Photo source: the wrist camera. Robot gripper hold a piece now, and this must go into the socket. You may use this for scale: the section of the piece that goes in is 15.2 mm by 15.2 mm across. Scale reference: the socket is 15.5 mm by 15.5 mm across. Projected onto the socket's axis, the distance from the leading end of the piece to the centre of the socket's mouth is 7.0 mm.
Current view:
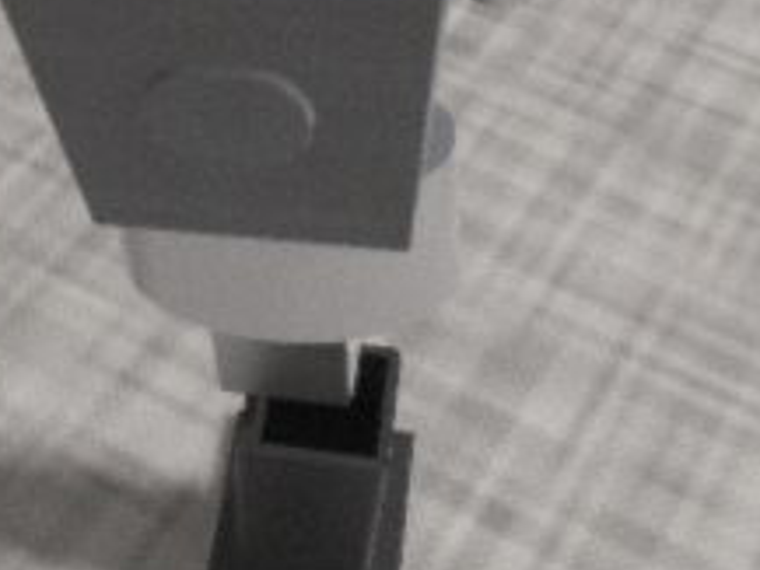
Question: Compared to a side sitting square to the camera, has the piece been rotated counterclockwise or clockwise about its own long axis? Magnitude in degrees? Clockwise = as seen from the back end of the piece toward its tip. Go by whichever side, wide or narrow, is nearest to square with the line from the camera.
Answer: Clockwise, 14 deg
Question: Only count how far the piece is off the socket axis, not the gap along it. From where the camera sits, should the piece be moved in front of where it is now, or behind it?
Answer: in front
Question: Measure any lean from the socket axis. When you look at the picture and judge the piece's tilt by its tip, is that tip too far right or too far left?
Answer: The tip is too far right.
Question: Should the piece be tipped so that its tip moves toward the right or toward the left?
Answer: Its tip should move toward the left.
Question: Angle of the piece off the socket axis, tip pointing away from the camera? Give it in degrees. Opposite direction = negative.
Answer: 1
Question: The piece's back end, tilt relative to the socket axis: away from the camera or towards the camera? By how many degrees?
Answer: Towards, 1 deg
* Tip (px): [296, 348]
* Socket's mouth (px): [321, 398]
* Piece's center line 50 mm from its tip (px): [265, 15]
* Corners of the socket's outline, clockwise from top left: [268, 340], [389, 356], [377, 459], [249, 441]
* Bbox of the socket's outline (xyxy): [249, 340, 389, 459]
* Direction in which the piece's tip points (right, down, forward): [0.09, 0.54, 0.83]
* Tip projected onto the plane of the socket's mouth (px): [293, 382]
